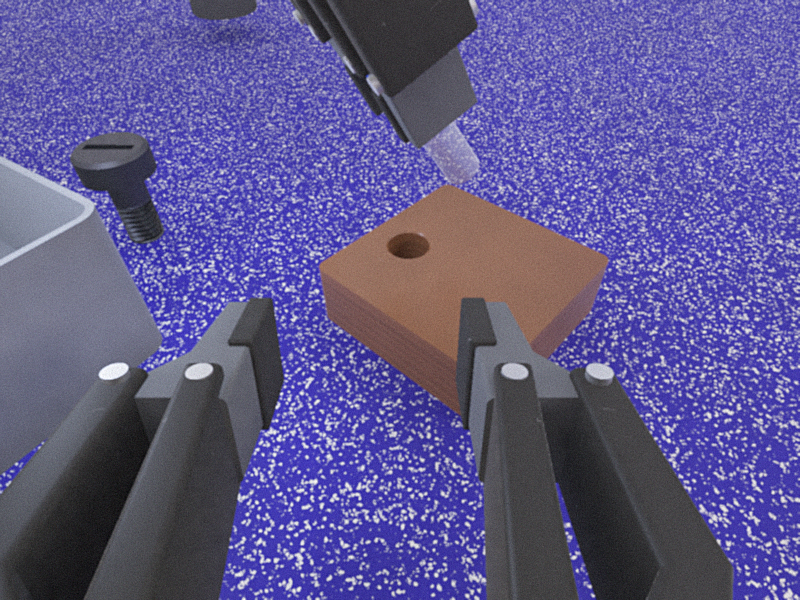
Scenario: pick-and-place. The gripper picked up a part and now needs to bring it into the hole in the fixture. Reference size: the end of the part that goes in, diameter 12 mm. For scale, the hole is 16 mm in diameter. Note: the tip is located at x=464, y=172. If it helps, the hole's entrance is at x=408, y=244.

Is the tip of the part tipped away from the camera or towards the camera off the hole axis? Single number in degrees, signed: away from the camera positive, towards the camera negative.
8

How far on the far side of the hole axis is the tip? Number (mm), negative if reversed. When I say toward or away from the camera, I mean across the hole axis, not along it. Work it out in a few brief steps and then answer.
Tip at x=464, y=172, hole at x=408, y=244
Gap along the axis ≈ 28.6 mm
Pushed straight in, it lands at x=458, y=238
Its miss has a component of 7.6 px away from the camera
Scale that way ≈ 1.63 px/mm
Offset = 7.6 / 1.63 = 4.7 mm
=> 4.7

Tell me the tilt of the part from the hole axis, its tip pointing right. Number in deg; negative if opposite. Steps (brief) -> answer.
Tip at x=464, y=172
10 mm back along its center line: x=450, y=151
If it were straight, that would be at x=467, y=145
The difference has a component of 16.6 px left
At about 3.05 px/mm, that's 16.6 / 3.05 = 5.4 mm
Its tail end leans asin(5.4 / 10) = 33° that way, so its tip points right
=> 33

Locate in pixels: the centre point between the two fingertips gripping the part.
x=419, y=101

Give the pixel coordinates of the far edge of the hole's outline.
x=409, y=231

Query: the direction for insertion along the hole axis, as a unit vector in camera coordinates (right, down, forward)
[0.01, 0.71, 0.70]

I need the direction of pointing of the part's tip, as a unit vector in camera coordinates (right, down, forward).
[0.56, 0.54, 0.63]
